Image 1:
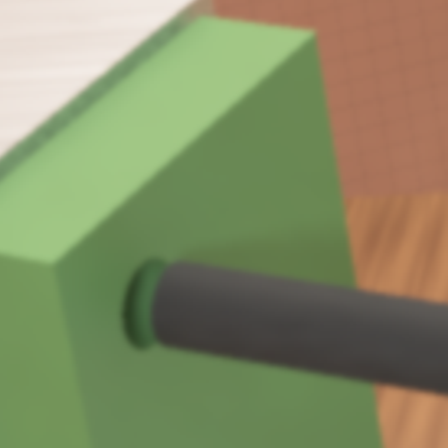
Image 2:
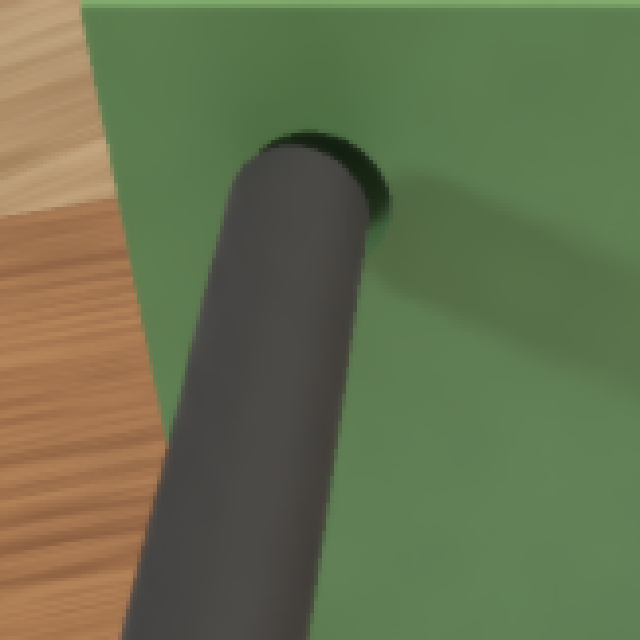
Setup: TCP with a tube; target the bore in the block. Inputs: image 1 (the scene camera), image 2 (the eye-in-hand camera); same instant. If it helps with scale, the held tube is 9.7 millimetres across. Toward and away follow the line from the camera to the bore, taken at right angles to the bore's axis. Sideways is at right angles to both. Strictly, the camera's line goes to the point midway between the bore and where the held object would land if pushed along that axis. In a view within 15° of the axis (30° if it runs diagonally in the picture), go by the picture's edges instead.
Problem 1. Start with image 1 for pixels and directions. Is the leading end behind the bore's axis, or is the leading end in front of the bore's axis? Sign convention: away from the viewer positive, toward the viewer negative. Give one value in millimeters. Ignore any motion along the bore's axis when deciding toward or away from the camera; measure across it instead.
-1

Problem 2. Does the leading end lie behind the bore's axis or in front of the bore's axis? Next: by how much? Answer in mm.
1 mm in front

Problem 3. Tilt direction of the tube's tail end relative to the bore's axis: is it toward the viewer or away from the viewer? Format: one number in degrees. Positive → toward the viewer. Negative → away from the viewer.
-2

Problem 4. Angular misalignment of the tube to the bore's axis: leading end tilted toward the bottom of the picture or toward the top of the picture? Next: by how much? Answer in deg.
1° down

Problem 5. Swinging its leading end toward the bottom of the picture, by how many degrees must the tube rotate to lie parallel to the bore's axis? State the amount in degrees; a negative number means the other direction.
-1
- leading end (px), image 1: x=174, y=304
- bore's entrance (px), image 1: x=149, y=303
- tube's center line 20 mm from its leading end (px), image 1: x=331, y=330
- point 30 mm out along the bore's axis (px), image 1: x=379, y=348
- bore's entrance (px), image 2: x=318, y=201
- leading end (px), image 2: x=298, y=213
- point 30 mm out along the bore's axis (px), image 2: x=258, y=426
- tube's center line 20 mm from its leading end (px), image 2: x=270, y=361
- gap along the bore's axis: 4 mm
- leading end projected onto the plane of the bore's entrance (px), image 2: x=306, y=186
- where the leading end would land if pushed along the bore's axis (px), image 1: x=143, y=298
